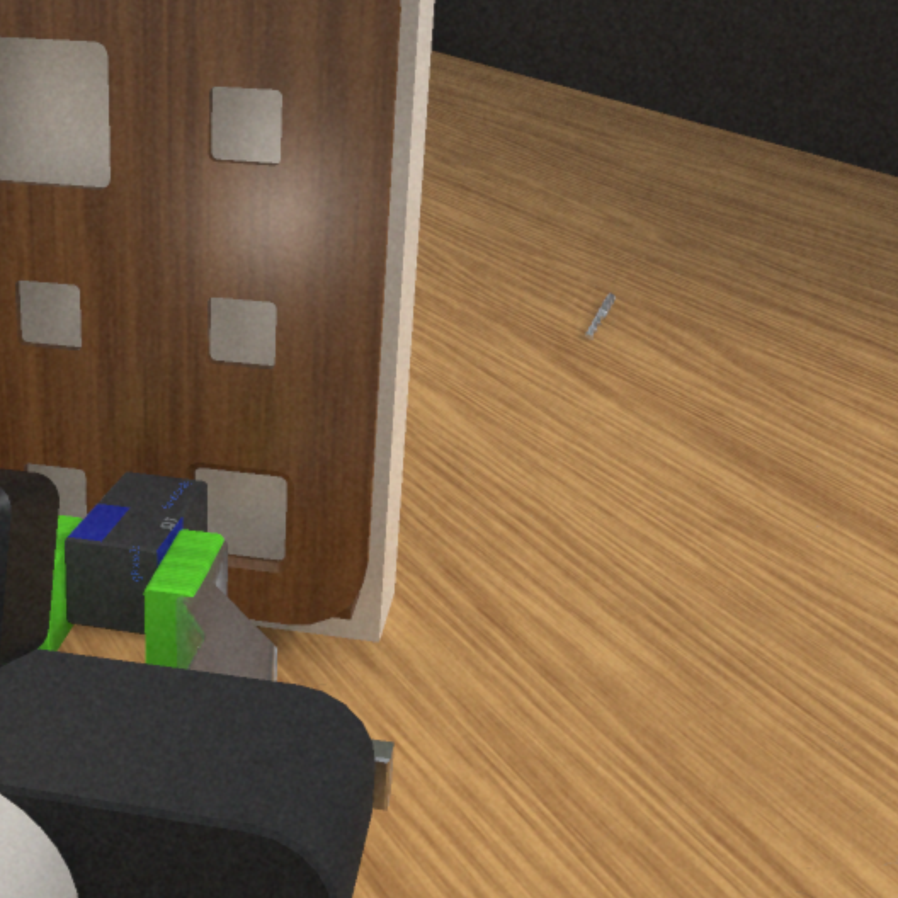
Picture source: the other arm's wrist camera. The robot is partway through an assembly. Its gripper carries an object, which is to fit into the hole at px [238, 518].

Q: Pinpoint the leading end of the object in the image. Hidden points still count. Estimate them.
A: (166, 515)

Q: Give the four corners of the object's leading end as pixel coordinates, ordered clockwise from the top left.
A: (126, 473), (206, 482), (204, 558), (127, 547)

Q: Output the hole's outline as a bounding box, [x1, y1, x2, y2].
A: [192, 469, 286, 566]

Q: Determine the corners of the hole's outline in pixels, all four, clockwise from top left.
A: (192, 469), (286, 480), (283, 566), (192, 554)

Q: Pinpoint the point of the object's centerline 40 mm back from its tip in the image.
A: (110, 587)

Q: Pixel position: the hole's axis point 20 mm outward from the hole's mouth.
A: (216, 555)

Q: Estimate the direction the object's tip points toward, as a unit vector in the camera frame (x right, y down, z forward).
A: [0.25, -0.36, 0.90]

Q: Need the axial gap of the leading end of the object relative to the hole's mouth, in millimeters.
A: 1.6 mm

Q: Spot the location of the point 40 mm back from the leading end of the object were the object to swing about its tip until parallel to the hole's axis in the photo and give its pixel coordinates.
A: (112, 594)

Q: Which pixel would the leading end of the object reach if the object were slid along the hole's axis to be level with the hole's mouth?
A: (167, 512)

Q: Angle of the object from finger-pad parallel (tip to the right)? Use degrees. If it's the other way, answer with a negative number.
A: 1.4

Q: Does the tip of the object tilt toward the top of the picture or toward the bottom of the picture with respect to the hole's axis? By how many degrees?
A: down, 2.0°

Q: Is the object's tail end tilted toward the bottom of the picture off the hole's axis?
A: no
